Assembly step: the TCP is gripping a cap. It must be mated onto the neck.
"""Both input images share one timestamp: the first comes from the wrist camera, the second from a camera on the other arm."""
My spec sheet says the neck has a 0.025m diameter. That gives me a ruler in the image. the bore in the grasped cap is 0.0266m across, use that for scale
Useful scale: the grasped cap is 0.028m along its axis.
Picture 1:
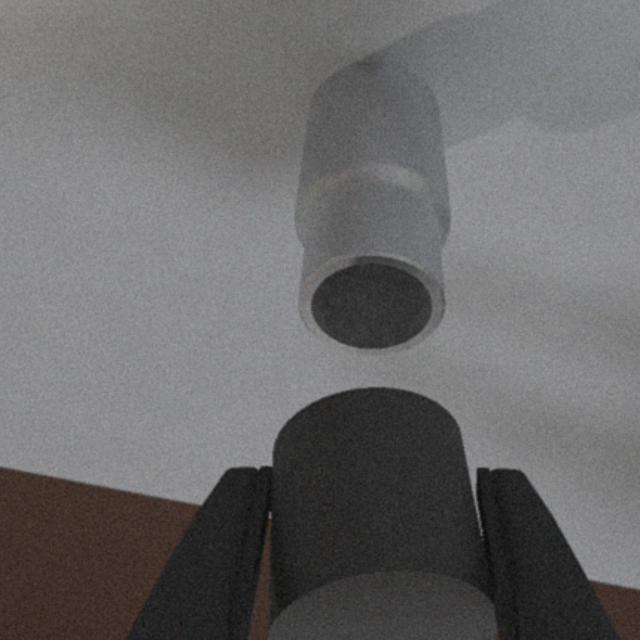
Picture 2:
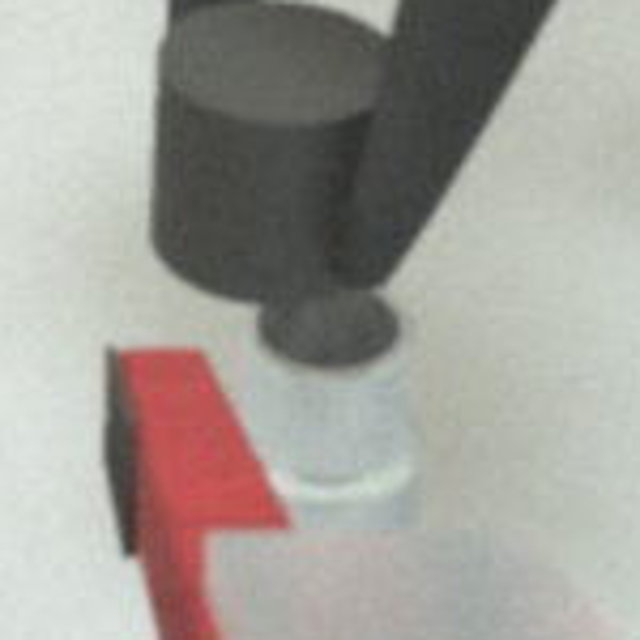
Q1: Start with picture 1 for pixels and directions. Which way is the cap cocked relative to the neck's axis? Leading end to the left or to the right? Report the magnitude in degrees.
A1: Left, 5.0°
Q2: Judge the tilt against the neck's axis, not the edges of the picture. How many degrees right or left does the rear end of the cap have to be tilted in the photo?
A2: 5.0° left.
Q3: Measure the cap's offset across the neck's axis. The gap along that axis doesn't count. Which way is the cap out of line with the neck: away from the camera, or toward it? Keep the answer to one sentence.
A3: It is out of line away from the camera.
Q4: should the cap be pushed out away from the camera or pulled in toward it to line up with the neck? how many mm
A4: pulled in toward the camera, 11.3 mm
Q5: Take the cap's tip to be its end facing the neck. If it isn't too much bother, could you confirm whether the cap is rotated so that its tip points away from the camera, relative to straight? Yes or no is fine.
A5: Yes
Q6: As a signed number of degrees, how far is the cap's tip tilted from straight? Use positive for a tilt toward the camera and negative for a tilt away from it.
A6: -1.8°
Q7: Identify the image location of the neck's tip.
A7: (371, 308)
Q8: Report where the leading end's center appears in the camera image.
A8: (368, 449)
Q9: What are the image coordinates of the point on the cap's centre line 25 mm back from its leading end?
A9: (382, 614)
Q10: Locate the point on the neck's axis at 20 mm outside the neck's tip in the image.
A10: (370, 408)
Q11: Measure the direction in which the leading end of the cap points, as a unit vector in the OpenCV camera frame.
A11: [-0.08, -0.53, 0.84]
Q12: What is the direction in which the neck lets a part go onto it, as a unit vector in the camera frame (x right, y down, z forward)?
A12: [0.01, -0.56, 0.83]
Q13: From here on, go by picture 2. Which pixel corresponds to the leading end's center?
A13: (260, 236)
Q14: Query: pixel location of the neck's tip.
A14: (327, 324)
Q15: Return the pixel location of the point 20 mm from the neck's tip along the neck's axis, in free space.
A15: (331, 207)
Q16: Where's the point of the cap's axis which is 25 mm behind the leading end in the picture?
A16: (276, 76)
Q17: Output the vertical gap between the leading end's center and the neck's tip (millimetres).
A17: 19.2 mm
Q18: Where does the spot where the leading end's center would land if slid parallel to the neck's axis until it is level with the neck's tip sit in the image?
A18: (259, 349)
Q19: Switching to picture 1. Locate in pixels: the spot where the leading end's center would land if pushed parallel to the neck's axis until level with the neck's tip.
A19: (369, 353)
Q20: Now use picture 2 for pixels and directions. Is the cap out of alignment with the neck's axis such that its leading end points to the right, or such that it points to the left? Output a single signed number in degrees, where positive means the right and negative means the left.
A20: -4.4
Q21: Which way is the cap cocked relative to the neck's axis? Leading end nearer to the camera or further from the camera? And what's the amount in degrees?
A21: Further, 3.0°
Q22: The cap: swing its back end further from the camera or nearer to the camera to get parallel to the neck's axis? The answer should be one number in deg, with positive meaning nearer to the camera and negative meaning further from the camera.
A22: -3.0
